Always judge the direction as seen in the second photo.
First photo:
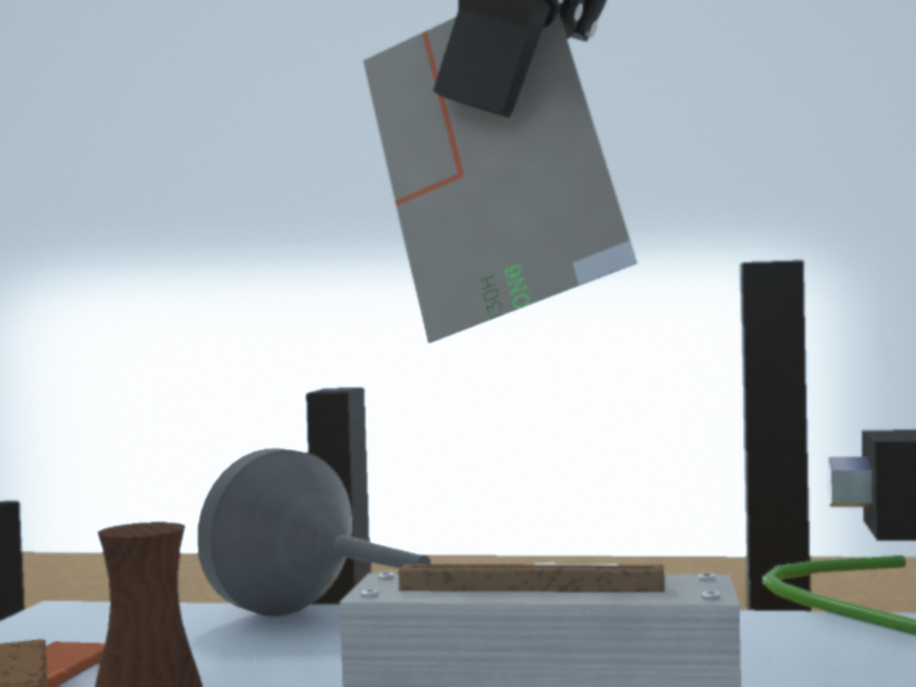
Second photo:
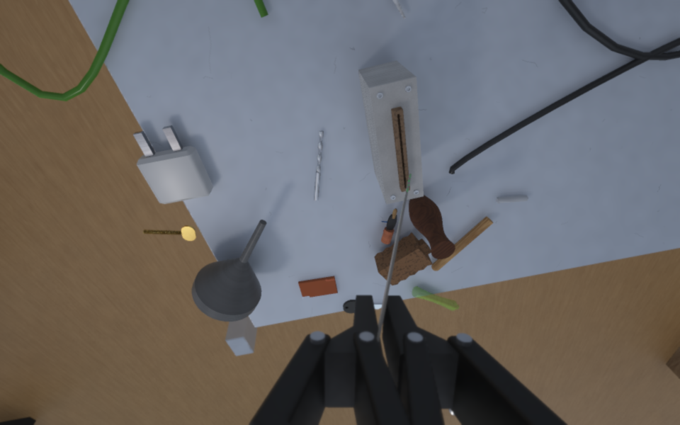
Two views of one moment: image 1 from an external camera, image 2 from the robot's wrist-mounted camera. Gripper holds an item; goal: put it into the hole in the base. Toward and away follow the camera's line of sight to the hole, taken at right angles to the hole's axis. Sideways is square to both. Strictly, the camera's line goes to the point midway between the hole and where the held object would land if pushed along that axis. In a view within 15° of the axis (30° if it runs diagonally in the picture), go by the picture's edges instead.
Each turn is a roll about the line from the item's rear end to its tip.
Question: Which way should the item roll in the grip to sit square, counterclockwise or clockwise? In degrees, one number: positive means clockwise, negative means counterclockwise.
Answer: 2
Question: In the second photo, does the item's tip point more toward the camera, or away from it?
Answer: away
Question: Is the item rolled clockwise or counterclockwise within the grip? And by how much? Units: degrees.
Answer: counterclockwise, 2 degrees
